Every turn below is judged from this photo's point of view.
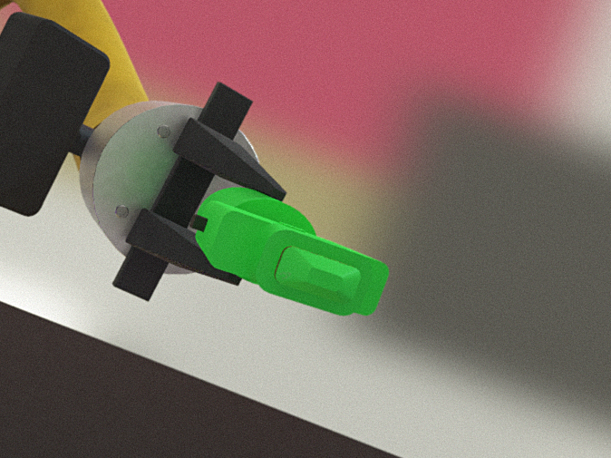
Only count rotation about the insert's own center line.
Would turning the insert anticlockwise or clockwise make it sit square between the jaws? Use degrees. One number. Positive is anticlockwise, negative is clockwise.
-8
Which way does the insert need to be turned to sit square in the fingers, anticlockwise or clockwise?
clockwise
